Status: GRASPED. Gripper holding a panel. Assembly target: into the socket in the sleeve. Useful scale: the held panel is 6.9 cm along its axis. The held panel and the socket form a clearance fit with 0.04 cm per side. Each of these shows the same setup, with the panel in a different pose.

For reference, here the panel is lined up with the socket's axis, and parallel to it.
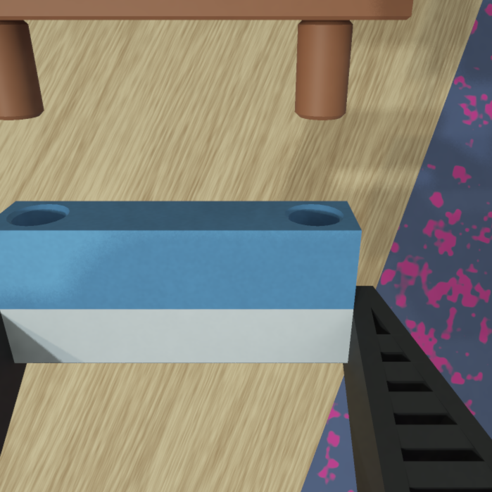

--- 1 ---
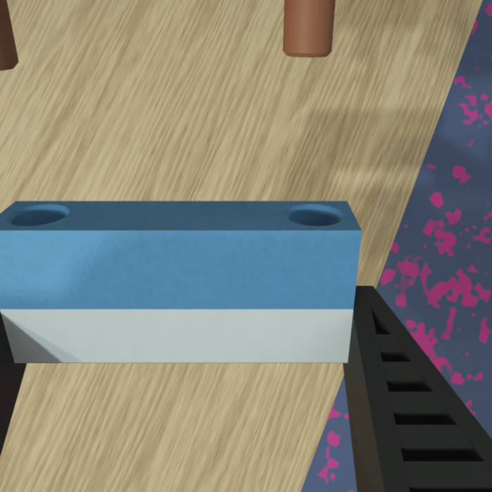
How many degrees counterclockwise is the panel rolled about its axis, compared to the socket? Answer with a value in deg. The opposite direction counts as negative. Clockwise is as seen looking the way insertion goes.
28.6

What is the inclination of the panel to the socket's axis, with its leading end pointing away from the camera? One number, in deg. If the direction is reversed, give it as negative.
0.5

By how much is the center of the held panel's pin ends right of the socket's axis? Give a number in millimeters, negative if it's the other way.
1

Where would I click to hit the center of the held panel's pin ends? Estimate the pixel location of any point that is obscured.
(169, 61)

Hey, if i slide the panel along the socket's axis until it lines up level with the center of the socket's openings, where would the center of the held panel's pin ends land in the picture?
(180, 222)

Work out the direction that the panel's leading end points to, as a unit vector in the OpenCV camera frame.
[-0.01, 0.89, 0.45]

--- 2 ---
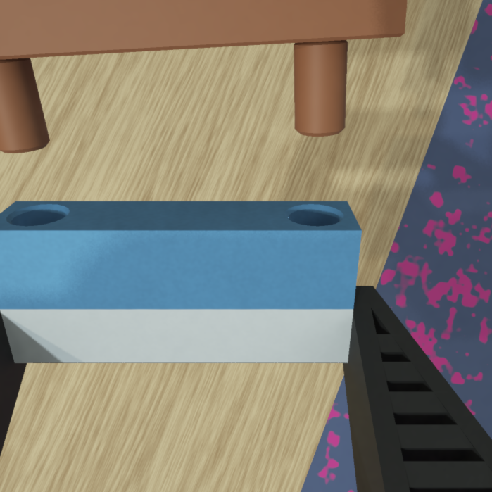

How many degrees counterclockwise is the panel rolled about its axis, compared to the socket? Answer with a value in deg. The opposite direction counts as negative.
0.9

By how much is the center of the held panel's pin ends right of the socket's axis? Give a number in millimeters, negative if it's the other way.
0

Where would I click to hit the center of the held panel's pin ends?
(171, 139)

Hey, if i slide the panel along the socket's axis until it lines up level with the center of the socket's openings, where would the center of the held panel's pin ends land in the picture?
(177, 214)

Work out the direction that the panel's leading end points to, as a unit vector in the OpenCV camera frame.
[0.05, 0.89, 0.44]

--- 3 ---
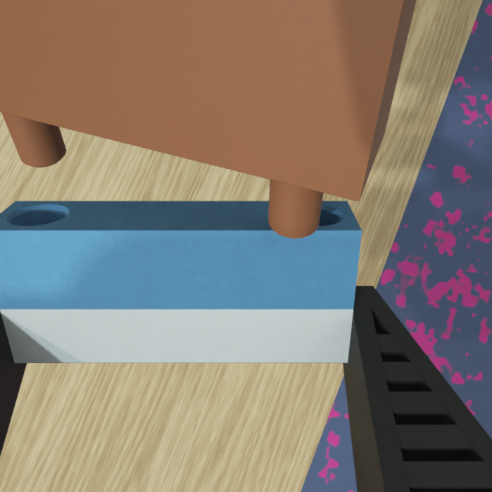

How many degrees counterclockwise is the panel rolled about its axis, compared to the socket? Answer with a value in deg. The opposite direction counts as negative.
-21.3

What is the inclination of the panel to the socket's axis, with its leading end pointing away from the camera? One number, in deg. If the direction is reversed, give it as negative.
20.2

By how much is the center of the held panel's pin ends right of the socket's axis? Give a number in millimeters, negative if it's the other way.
-2

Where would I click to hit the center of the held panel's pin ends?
(160, 187)

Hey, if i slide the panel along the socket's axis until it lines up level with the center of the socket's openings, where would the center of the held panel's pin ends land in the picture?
(162, 212)

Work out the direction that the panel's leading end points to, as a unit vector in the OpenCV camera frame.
[-0.01, 0.69, 0.73]

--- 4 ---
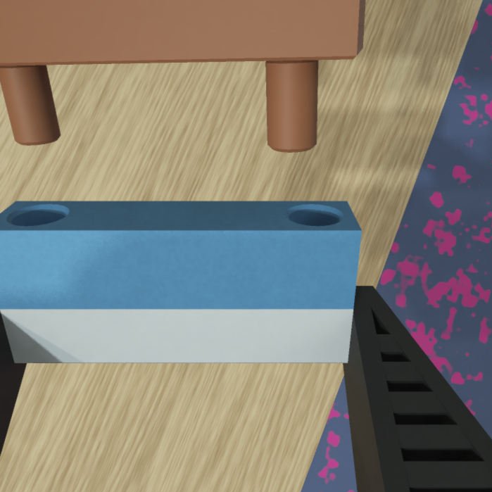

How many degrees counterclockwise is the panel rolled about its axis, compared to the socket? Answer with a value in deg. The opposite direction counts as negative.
-14.3

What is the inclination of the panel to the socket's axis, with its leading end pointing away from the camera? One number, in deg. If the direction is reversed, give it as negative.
-0.8

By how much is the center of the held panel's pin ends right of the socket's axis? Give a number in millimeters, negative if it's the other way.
-2

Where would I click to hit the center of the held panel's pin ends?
(157, 144)

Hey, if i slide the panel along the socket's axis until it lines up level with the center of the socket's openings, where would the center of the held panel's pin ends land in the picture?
(162, 202)

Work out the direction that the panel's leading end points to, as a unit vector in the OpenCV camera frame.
[0.04, 0.90, 0.44]
